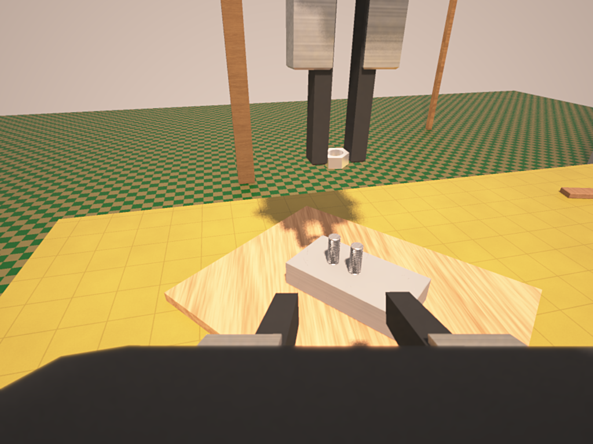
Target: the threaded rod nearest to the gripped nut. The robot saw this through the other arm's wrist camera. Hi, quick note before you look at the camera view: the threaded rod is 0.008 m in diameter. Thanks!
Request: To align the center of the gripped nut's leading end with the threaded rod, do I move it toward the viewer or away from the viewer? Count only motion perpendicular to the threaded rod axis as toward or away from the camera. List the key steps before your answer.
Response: Leading end at (335, 163), threaded rod at (334, 236)
Gap along the axis ≈ 47.3 mm
Pushed straight on, it lands at (331, 234)
Its miss has a component of 2.0 px away from the viewer
Scale that way ≈ 0.85 px/mm
Offset = 2.0 / 0.85 = 2.4 mm
Final answer: Toward

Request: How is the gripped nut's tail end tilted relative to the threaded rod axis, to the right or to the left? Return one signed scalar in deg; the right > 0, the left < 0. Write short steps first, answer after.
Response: Leading end at (335, 163)
10 mm back along its center line: (335, 147)
If it were straight, that would be at (336, 146)
The difference has a component of 0.8 px to the left
At about 1.83 px/mm, that's 0.8 / 1.83 = 0.4 mm
Its tail end leans asin(0.4 / 10) = 2° that way, so its leading end points to the right
Final answer: -2

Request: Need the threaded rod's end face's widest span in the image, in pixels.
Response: 12 px

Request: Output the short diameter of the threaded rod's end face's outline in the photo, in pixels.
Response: 7 px

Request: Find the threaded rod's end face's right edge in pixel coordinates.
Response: (340, 236)

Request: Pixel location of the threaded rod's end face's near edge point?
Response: (334, 239)

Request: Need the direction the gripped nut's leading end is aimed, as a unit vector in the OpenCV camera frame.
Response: [0.06, 0.81, 0.59]
